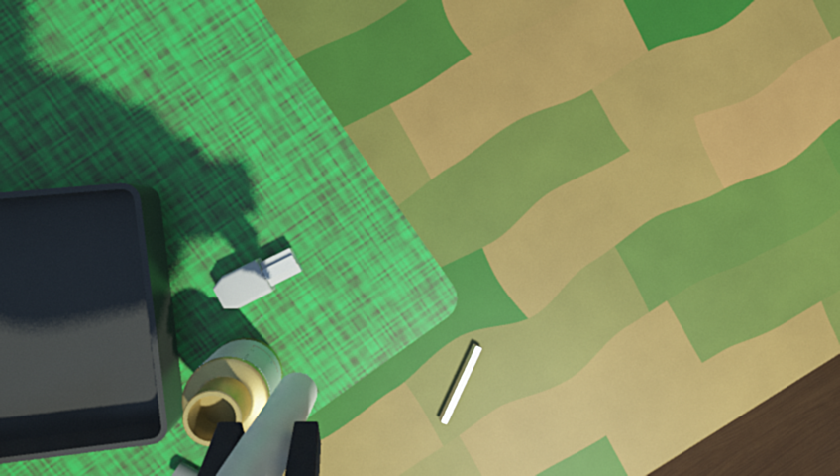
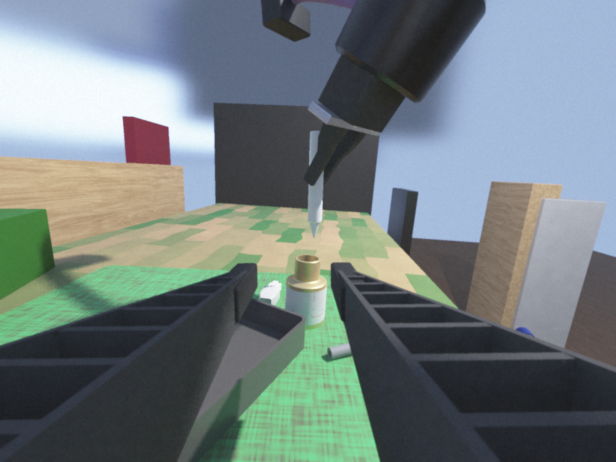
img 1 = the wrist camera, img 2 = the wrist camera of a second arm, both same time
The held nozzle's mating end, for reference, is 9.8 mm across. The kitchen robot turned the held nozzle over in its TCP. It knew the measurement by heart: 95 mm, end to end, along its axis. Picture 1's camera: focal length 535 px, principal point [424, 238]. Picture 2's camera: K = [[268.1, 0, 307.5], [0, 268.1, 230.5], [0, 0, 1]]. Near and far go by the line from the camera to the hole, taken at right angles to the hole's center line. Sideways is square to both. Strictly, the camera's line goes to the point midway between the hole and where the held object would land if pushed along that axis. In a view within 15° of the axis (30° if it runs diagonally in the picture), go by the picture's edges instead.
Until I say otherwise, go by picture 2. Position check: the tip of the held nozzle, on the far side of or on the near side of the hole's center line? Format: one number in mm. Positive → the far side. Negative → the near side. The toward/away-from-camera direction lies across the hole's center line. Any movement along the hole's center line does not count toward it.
38.7
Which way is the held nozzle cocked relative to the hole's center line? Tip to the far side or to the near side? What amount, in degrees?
far side, 2.8°
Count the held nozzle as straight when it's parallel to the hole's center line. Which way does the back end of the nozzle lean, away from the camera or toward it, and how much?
Toward the camera, 2.8 degrees.
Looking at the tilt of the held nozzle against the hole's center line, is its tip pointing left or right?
right
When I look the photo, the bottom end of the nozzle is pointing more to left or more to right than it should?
right
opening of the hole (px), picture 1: [211, 418]
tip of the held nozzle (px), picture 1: [305, 376]
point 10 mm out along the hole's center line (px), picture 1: [203, 429]
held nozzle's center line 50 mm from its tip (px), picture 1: [273, 435]
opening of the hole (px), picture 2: [307, 258]
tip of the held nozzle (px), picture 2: [314, 237]
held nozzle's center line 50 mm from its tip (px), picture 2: [315, 184]
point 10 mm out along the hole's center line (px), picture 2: [308, 246]
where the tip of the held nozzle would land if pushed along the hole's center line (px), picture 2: [313, 245]
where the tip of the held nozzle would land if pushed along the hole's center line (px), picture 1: [308, 369]
